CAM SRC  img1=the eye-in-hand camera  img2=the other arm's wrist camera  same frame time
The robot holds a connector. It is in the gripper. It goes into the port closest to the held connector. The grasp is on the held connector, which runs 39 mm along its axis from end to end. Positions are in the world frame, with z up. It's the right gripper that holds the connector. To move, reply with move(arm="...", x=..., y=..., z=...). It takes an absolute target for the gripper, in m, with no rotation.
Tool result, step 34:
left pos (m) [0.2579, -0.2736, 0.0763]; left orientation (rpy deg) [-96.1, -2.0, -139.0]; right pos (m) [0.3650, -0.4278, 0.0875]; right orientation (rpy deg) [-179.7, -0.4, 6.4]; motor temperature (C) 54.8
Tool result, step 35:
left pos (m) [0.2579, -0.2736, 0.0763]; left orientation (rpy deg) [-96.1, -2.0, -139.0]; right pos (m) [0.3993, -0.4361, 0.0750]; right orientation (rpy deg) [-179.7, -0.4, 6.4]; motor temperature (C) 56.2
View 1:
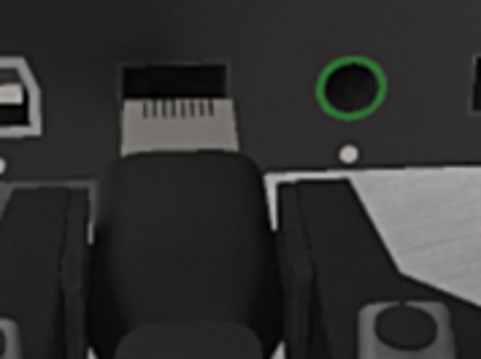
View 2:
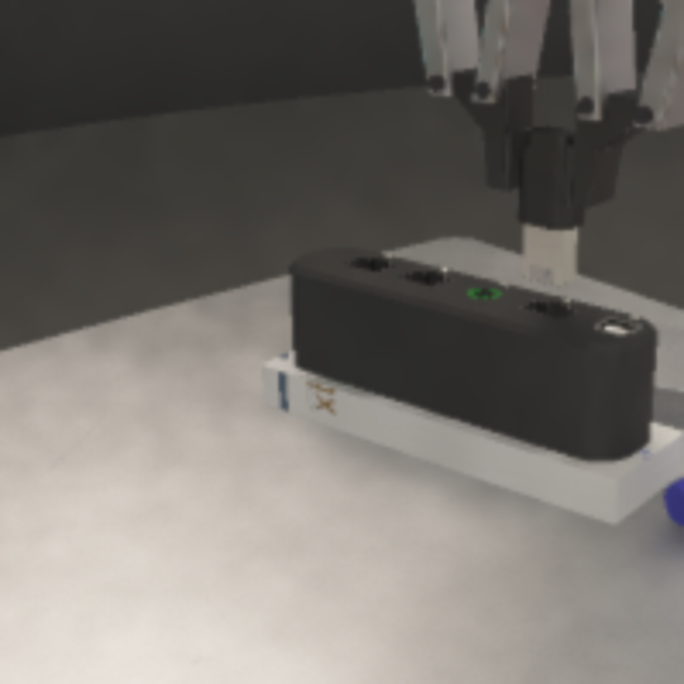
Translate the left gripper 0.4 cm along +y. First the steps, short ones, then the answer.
Now at [0.2579, -0.2736, 0.0763]
Move by [0.0000, 0.0040, 0.0000]
x: 0.2579 + 0.0000 = 0.2579
y: -0.2736 + 0.0040 = -0.2696
z: 0.0763 + 0.0000 = 0.0763
Final answer: move(arm="left", x=0.2579, y=-0.2696, z=0.0763)
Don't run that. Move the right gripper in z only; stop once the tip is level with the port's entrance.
move(arm="right", x=0.3993, y=-0.4361, z=0.0668)
